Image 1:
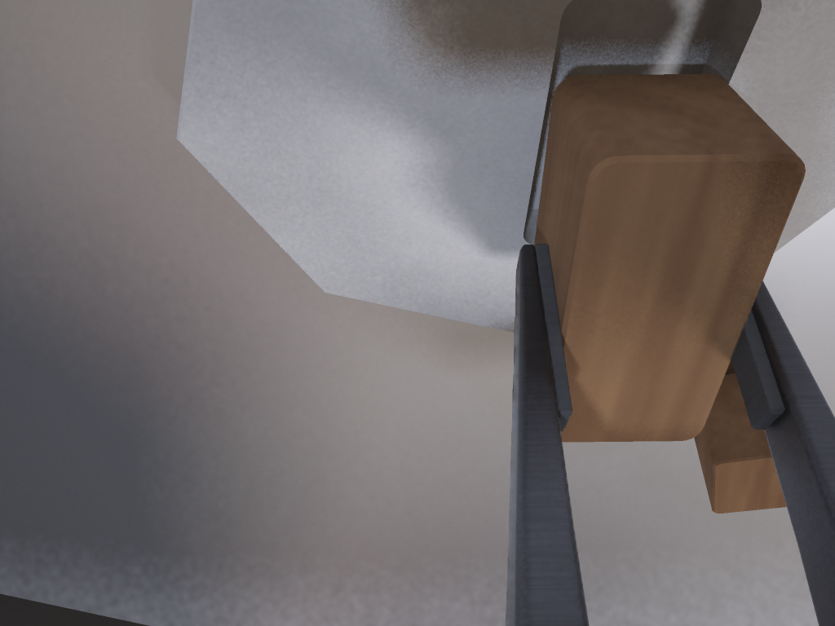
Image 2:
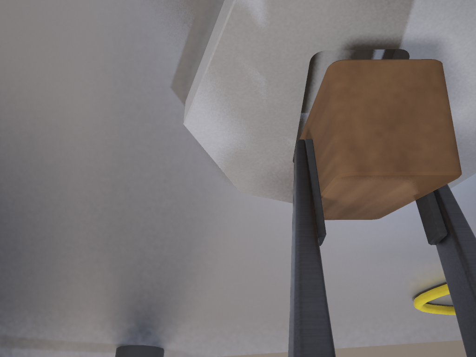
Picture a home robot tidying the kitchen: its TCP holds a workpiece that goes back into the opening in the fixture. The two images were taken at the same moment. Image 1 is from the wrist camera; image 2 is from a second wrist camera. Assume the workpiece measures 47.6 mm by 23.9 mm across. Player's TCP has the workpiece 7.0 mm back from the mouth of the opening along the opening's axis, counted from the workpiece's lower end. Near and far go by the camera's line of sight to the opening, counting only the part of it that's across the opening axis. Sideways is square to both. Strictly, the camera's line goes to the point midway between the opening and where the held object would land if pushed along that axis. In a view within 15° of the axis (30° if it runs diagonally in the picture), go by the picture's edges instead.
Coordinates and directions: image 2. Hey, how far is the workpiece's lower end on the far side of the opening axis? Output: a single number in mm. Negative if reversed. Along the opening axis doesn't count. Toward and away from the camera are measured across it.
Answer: -9.6
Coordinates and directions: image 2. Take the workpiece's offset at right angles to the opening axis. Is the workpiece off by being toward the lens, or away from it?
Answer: Toward the lens, 9.6 mm.
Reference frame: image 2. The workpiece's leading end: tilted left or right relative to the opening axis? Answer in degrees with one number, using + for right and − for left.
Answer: 6
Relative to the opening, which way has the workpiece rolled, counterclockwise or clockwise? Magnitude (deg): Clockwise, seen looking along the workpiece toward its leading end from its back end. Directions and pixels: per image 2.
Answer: Clockwise, 1 deg
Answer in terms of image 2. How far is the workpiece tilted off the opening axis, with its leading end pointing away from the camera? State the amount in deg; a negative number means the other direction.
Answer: -16
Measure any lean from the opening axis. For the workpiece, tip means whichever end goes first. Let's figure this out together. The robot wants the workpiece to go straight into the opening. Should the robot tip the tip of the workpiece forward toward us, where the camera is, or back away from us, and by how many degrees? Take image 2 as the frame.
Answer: Back away from us, 16 degrees.
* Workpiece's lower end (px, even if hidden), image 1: (611, 223)
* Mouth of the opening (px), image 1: (620, 143)
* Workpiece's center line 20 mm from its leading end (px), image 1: (645, 302)
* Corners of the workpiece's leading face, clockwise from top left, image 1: (558, 78), (725, 76), (651, 332), (525, 334)
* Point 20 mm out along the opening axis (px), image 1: (646, 246)
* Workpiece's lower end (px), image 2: (355, 110)
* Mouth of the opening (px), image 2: (341, 117)
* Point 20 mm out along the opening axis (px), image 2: (353, 173)
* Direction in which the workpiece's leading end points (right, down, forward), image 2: [0.00, -0.96, 0.28]
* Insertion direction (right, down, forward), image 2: [0.00, -0.84, 0.55]
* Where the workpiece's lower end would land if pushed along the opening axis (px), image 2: (350, 92)
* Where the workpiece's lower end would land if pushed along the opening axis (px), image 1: (604, 191)
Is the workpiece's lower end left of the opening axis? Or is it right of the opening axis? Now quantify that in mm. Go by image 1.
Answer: Left, 4.0 mm
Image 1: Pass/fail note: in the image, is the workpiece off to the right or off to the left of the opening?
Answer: Off to the left
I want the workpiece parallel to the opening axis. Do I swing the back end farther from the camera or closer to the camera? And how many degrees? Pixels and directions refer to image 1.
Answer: Farther, 16 deg
